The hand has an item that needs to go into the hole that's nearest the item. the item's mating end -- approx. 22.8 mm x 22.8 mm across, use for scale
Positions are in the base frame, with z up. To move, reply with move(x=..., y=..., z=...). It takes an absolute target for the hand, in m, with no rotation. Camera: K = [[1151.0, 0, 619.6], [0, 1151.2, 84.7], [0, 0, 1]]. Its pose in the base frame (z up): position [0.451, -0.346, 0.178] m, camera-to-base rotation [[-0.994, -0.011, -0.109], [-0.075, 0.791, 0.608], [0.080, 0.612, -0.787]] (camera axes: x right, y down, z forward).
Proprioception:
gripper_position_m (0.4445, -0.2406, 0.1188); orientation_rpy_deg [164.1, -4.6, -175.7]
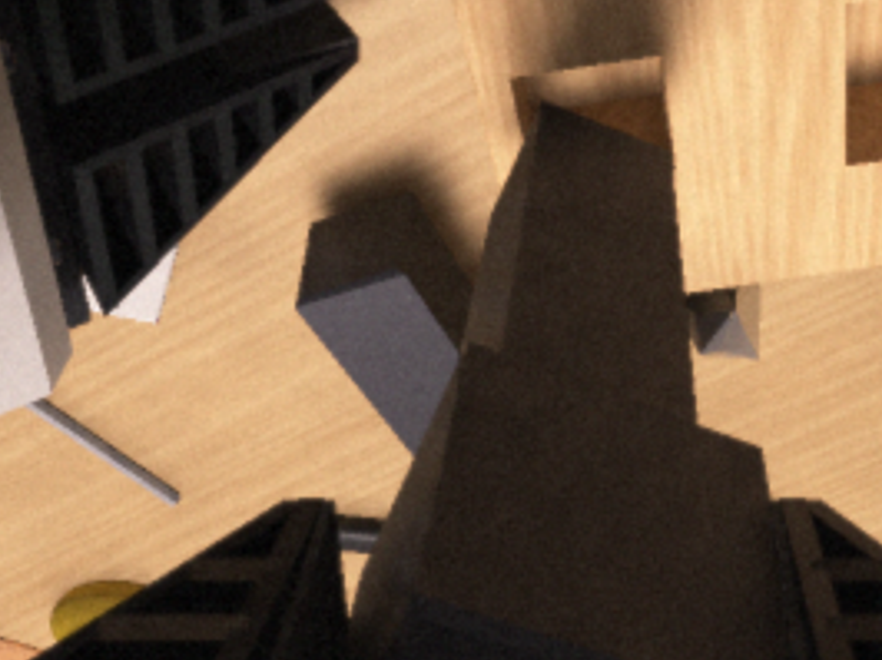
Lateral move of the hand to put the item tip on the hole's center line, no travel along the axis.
move(x=0.4411, y=-0.2415, z=0.1188)

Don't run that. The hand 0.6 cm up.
move(x=0.4445, y=-0.2406, z=0.1248)
